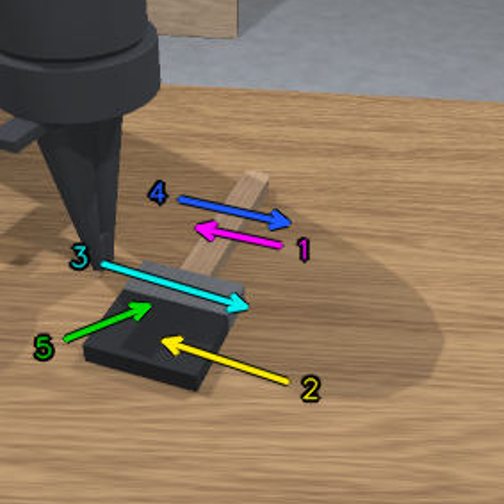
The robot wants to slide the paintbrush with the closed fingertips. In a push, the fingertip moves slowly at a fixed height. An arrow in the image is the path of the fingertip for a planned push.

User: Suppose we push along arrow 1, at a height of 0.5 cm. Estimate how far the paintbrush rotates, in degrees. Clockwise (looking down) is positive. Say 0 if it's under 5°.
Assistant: -19
